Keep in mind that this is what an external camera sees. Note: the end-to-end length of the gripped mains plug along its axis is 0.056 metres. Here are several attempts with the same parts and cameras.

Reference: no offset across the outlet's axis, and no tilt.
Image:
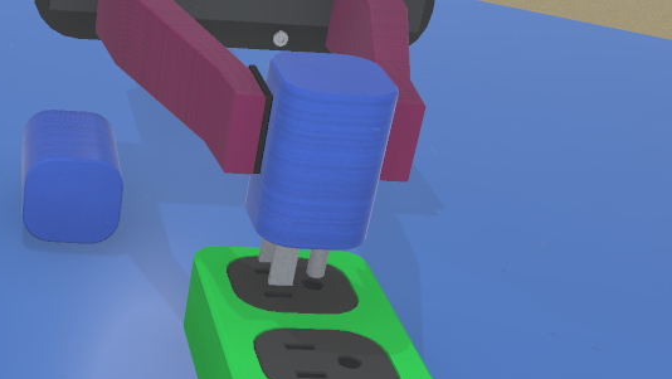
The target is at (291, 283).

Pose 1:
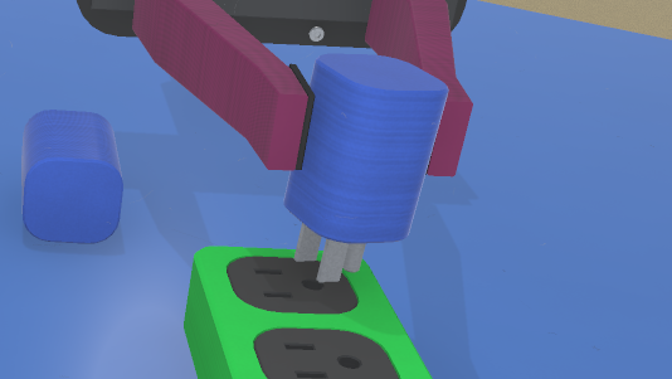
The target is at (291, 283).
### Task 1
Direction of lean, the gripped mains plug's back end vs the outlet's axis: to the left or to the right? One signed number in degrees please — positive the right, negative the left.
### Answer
2
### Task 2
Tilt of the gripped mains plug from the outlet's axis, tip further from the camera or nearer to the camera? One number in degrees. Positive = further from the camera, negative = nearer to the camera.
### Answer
-3

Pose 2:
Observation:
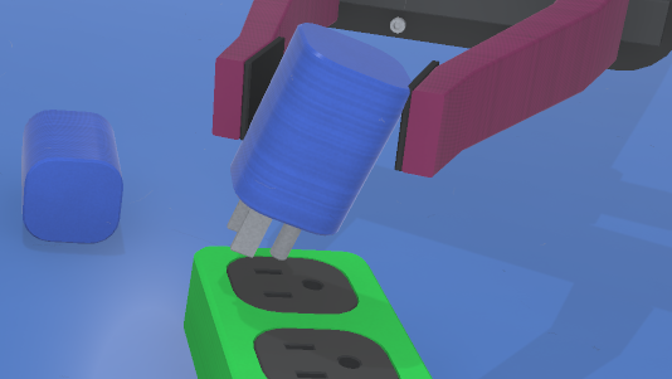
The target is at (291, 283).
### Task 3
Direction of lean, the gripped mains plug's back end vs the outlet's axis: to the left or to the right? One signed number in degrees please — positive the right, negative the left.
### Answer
16
